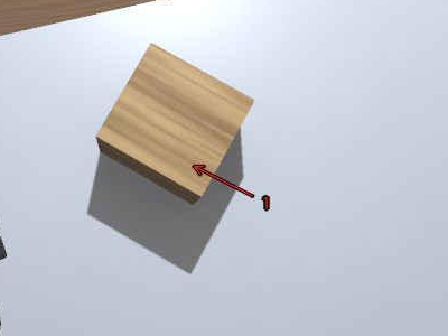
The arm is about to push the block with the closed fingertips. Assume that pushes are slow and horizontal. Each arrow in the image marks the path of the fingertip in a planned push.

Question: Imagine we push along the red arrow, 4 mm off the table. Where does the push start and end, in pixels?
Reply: From [252, 196] to [194, 166]

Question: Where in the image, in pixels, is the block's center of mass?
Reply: [172, 127]

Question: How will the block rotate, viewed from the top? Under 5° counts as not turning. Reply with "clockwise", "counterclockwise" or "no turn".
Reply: clockwise
